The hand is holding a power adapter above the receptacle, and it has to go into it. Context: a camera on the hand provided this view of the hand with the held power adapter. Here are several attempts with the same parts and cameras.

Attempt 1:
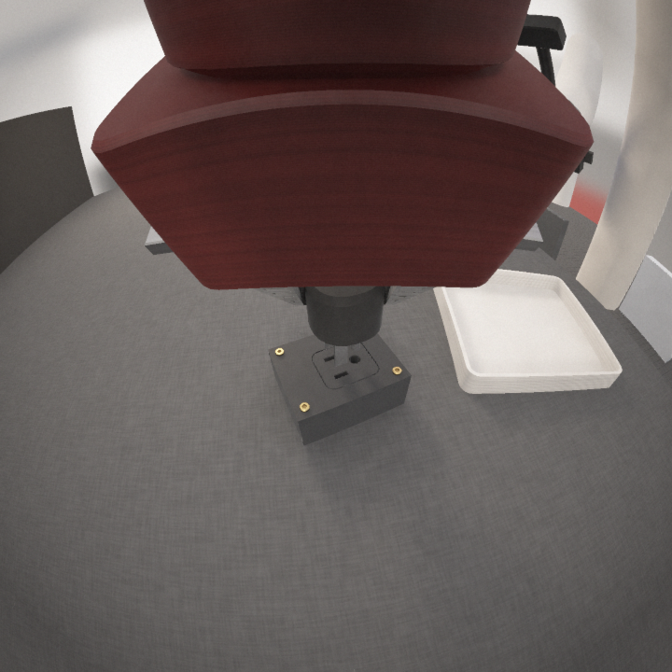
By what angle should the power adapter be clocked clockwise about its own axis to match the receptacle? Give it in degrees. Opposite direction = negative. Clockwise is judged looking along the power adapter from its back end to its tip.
0.0
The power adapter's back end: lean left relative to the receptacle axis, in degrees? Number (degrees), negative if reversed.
0.0
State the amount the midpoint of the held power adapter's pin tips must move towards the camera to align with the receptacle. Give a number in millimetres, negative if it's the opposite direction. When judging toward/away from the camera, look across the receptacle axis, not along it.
0.0
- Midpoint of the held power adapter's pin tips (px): [344, 352]
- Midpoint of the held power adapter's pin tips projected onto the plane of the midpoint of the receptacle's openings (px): [344, 362]

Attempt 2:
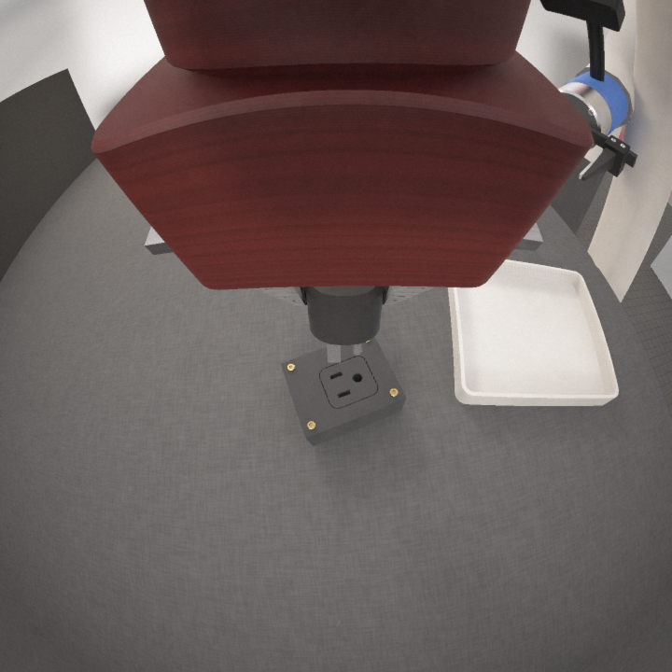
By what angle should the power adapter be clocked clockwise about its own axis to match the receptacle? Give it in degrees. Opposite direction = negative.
-20.9
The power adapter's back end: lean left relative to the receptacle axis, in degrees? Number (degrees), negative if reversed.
-5.2
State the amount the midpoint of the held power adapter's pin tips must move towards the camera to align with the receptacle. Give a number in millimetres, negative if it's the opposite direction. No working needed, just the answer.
3.2
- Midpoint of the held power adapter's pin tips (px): [344, 352]
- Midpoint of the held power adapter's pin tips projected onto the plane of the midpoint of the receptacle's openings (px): [348, 376]

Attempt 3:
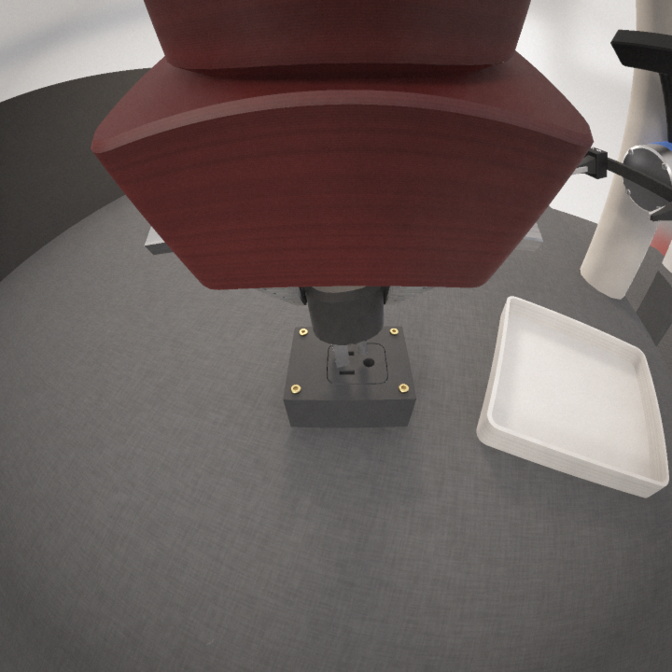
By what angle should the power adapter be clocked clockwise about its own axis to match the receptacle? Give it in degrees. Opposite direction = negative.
9.8
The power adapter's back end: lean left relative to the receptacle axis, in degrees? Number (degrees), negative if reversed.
5.3
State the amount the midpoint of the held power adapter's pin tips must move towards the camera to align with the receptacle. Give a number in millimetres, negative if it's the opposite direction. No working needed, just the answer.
1.4
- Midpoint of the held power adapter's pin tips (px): [351, 355]
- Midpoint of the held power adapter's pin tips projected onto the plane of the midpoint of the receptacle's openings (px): [351, 360]

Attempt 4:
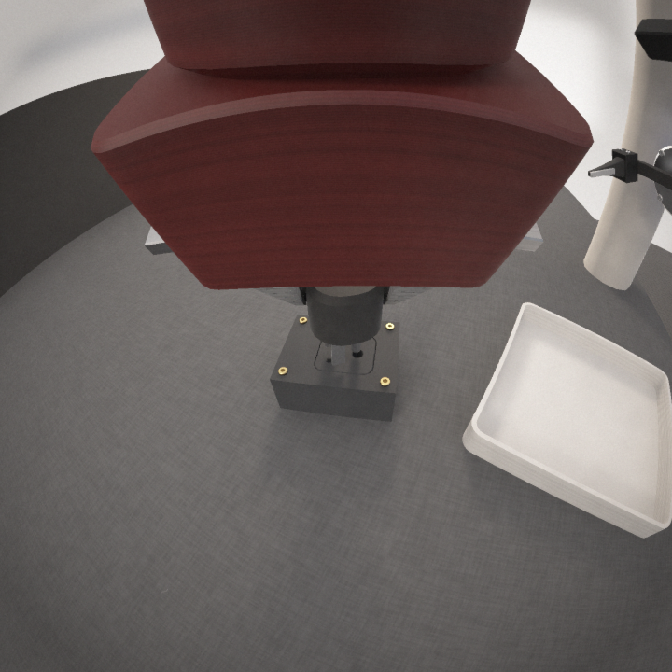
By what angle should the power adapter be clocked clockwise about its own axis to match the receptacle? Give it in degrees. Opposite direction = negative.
26.7
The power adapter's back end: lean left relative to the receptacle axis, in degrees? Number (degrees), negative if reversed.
-2.4
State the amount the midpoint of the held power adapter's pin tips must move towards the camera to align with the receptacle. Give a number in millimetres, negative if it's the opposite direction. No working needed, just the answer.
-2.6
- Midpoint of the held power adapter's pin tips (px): [344, 352]
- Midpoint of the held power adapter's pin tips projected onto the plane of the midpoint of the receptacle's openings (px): [345, 356]

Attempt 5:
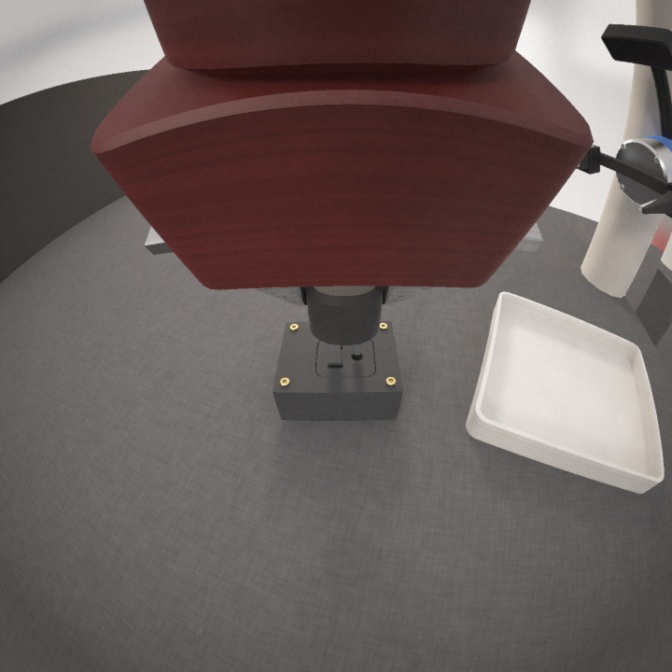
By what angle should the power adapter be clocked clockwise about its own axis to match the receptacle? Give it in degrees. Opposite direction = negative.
0.0
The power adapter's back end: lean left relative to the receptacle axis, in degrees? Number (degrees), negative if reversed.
-0.4
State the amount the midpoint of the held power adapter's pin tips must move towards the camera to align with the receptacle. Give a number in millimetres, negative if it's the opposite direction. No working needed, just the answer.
-0.1
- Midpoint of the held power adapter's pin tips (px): [344, 352]
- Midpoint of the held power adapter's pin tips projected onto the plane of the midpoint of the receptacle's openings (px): [344, 356]

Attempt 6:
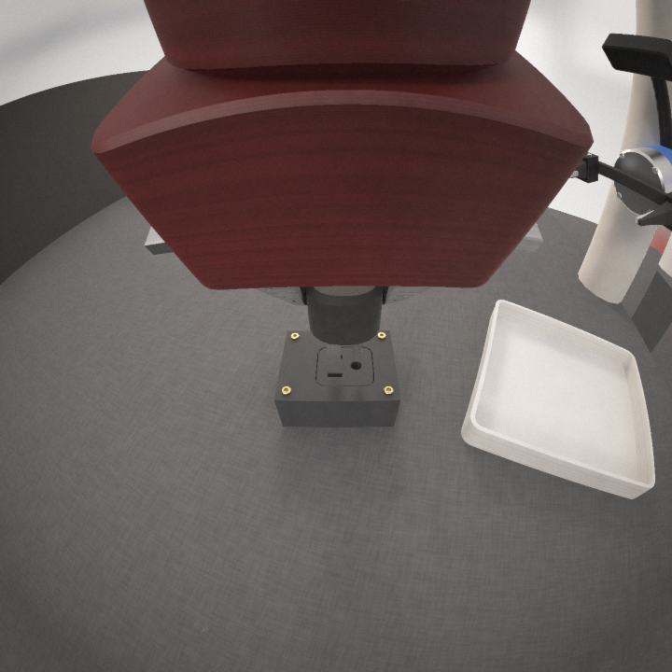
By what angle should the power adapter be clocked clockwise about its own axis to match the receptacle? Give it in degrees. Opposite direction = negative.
0.0
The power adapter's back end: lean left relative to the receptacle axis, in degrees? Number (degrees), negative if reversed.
0.0
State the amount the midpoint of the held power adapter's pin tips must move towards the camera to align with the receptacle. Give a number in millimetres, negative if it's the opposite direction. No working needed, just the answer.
0.0
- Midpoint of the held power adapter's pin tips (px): [344, 352]
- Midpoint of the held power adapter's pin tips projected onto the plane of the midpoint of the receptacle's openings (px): [344, 365]

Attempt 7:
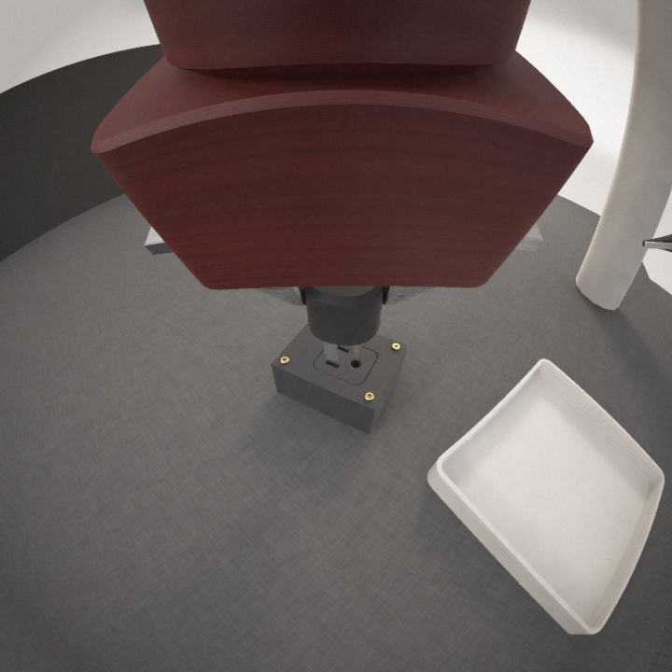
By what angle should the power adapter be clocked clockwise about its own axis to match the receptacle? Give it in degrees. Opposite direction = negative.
10.1
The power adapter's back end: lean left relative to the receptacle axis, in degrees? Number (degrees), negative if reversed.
2.4
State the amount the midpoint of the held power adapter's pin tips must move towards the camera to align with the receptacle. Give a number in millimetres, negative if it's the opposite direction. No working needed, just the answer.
-6.6
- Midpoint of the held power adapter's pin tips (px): [344, 352]
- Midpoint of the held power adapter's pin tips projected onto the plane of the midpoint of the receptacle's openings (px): [343, 368]

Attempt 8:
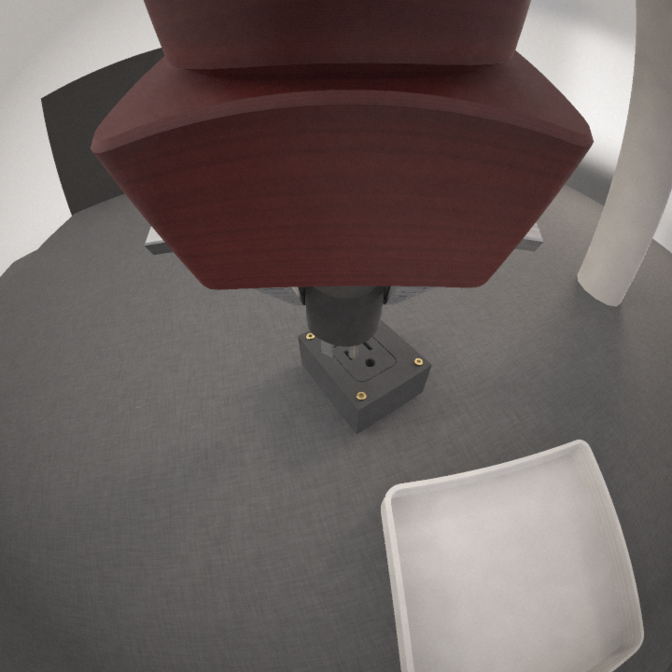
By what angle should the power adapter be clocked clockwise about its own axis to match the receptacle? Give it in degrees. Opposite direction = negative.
24.2
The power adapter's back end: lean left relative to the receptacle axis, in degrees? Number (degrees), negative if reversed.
-0.9
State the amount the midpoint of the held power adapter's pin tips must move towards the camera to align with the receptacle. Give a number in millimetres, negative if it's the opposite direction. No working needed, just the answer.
-8.1
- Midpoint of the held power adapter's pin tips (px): [343, 350]
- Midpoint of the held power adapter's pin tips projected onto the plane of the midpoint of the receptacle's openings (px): [342, 366]
